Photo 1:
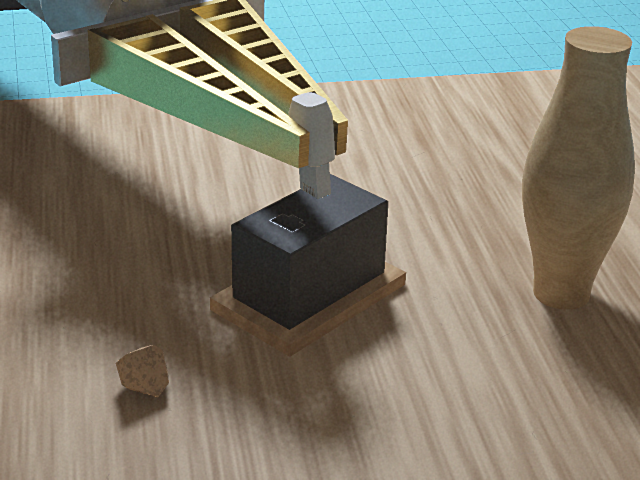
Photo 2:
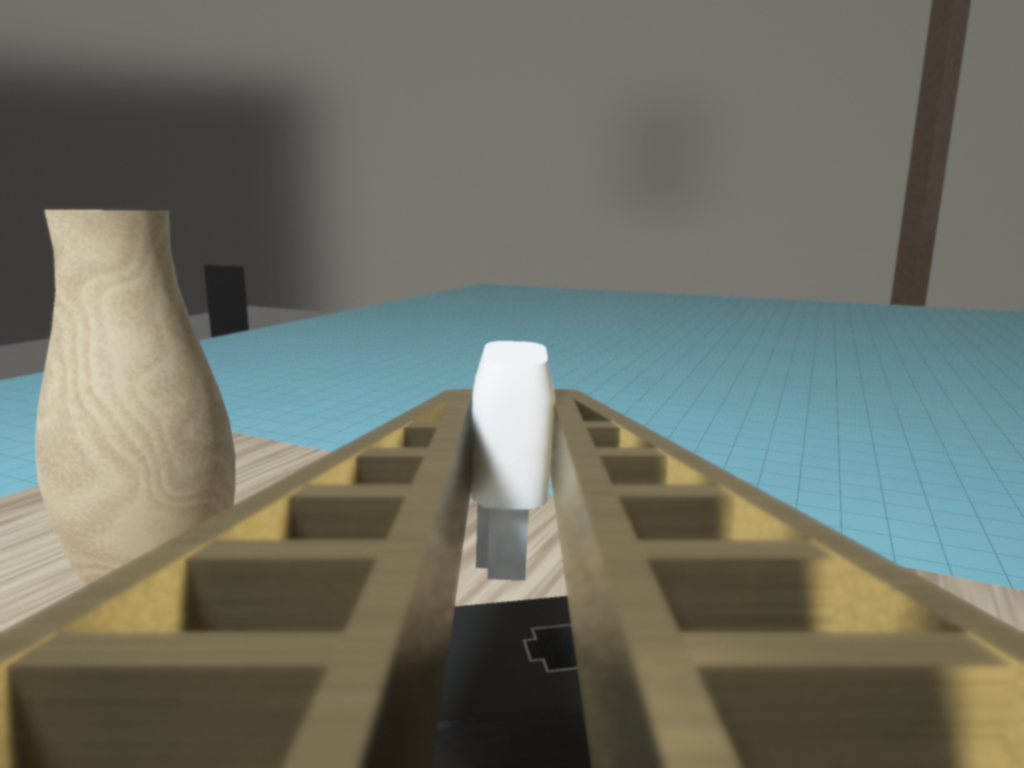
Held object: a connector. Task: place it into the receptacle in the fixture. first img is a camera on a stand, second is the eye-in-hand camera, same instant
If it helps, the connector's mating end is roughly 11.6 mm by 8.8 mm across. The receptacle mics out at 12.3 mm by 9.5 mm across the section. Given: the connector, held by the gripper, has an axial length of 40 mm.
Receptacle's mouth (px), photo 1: (287, 222)
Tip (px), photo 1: (315, 191)
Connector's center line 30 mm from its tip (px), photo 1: (311, 122)
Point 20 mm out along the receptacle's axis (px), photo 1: (287, 179)
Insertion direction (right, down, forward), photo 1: [-0.02, 0.85, 0.53]
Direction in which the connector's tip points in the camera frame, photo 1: [0.06, 0.87, 0.49]
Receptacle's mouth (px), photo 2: (560, 647)
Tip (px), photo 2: (506, 562)
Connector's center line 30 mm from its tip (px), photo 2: (513, 407)
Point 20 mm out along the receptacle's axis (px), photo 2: (562, 544)
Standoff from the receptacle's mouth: 13.7 mm
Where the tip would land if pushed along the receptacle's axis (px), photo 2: (506, 628)
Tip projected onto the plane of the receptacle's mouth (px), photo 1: (314, 221)
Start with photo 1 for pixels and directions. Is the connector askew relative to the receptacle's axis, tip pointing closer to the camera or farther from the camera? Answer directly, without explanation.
Closer
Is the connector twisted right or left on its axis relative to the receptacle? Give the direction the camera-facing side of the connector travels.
Left
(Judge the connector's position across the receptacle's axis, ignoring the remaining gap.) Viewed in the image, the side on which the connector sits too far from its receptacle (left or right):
Right
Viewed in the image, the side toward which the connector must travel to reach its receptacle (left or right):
Left
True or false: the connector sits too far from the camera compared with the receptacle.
True
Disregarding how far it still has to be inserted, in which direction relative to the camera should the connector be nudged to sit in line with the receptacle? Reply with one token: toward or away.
toward
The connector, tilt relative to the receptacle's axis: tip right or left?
Right
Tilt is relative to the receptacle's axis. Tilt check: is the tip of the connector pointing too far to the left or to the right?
right
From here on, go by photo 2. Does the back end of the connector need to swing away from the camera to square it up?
Yes
